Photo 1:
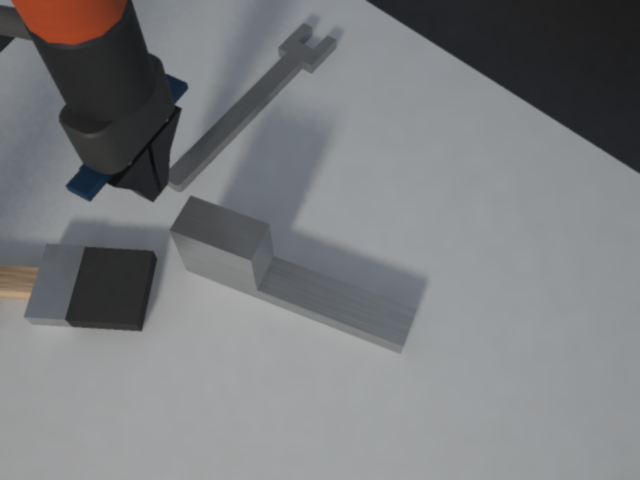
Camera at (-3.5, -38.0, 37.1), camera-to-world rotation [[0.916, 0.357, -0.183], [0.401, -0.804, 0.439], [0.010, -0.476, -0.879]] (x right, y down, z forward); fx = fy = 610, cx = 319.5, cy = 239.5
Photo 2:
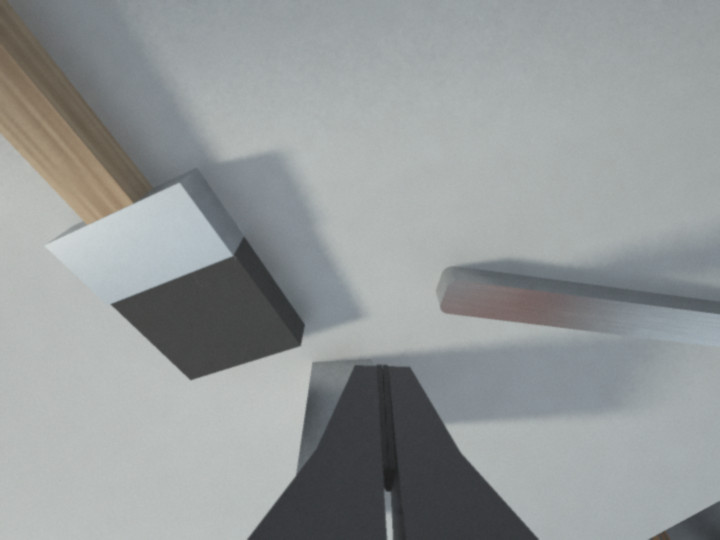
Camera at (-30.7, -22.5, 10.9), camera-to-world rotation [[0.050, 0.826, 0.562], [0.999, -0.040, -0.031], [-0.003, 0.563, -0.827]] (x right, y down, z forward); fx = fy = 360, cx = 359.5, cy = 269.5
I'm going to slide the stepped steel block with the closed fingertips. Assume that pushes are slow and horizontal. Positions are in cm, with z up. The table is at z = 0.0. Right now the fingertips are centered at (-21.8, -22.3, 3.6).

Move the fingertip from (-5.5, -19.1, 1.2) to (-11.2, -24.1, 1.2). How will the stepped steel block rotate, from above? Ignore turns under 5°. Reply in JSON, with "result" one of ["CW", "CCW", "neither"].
{"result": "CW"}
